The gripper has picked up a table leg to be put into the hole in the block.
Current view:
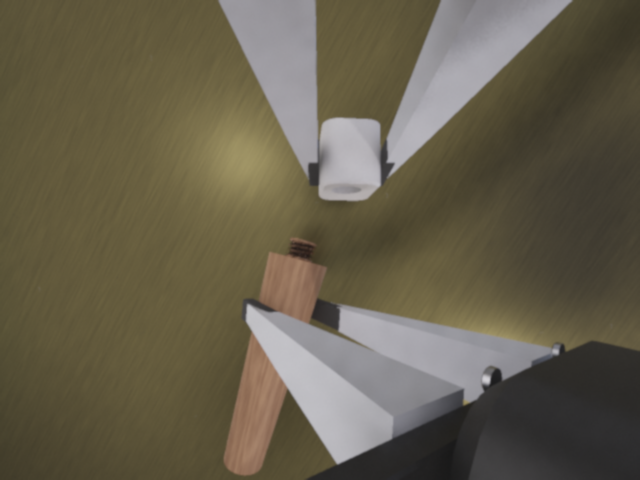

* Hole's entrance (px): (346, 190)
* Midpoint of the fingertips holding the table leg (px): (278, 306)
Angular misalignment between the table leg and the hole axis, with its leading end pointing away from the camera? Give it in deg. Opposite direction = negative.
+2
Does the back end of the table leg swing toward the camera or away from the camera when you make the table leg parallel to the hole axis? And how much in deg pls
Away, 2°
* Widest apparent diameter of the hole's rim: 30 px
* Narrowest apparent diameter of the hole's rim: 8 px
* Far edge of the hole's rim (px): (345, 193)
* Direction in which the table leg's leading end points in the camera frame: [0.26, -0.96, 0.10]
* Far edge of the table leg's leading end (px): (304, 242)
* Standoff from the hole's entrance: 28.7 mm
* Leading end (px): (303, 241)
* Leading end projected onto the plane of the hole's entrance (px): (304, 191)
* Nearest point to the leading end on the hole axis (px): (346, 241)
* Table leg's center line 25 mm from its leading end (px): (291, 284)
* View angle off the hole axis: 75°
